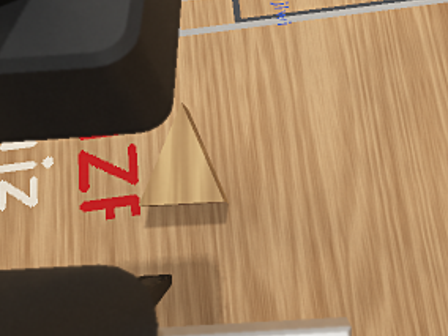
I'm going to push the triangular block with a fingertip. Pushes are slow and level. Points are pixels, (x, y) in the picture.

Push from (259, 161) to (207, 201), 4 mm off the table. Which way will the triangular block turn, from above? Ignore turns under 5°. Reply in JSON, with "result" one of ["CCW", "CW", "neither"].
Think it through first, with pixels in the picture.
In the picture, it goes mostly left.
The center of mass is at (185, 170).
The push's line passes below the center of mass.
Pushing left, below the center of mass, turns it clockwise.
Answer: {"result": "CW"}
